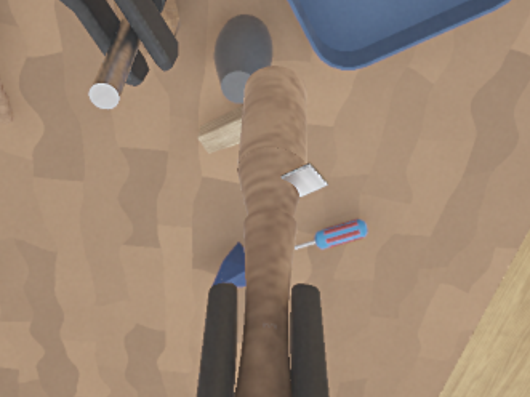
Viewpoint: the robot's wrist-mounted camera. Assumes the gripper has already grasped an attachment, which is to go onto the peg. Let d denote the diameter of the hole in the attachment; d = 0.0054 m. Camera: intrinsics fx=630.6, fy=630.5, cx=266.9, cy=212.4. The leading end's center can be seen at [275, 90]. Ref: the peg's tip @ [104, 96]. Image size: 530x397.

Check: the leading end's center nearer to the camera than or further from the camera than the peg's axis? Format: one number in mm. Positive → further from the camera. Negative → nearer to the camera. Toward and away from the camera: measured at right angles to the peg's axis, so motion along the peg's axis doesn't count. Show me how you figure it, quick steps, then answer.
Leading end at [275, 90], peg at [104, 96]
Gap along the axis ≈ 0.8 mm
Pushed straight on, it lands at [275, 87]
Its miss has a component of 48.4 px nearer to the camera
Scale that way ≈ 5.17 px/mm
Offset = 48.4 / 5.17 = 9.4 mm
So: -9.4

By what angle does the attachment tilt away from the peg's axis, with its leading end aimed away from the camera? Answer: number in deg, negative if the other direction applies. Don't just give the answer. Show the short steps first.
Leading end at [275, 90]
50 mm back along its center line: [264, 368]
If it were straight, that would be at [272, 333]
The difference has a component of 40.9 px further from the camera
At about 5.85 px/mm, that's 40.9 / 5.85 = 7.0 mm
Its rear end leans asin(7.0 / 50) = 8° that way, so its leading end points nearer to the camera
So: -8

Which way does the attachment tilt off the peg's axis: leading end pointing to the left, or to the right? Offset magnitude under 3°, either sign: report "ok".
ok

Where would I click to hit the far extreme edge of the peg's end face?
[102, 108]

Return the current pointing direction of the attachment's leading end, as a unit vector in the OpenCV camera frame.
[0.03, -0.76, 0.65]

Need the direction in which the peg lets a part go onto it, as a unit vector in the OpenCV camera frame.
[0.02, -0.66, 0.75]

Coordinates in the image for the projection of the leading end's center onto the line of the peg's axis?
[103, 99]
